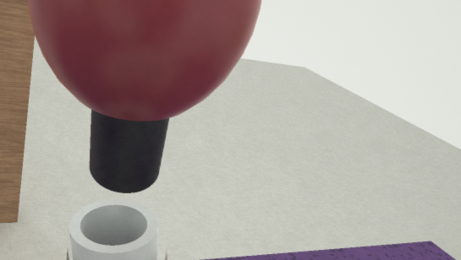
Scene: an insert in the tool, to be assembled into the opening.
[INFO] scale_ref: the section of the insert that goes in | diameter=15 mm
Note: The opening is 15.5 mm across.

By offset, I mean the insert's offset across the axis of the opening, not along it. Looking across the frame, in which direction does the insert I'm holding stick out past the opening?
To the right.
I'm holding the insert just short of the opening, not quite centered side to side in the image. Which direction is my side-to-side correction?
Leftward.
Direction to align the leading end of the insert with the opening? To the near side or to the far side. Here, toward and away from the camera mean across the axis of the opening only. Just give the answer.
Near side
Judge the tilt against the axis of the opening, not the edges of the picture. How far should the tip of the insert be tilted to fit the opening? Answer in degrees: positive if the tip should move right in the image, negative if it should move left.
+6°
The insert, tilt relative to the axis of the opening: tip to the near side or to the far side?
Far side
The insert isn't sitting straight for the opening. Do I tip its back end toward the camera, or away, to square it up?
Away
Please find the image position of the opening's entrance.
x=113, y=223
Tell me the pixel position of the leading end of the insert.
x=124, y=170
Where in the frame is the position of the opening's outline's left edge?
x=80, y=224
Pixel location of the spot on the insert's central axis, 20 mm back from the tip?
x=133, y=87
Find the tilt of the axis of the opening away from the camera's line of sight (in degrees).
53
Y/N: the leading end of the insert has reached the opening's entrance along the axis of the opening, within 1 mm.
No
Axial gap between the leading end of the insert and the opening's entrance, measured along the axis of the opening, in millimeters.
13.3 mm
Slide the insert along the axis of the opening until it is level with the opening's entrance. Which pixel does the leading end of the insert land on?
x=124, y=219
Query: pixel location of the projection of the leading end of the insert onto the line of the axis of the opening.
x=111, y=174
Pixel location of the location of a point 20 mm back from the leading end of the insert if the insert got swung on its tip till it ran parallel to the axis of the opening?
x=122, y=78
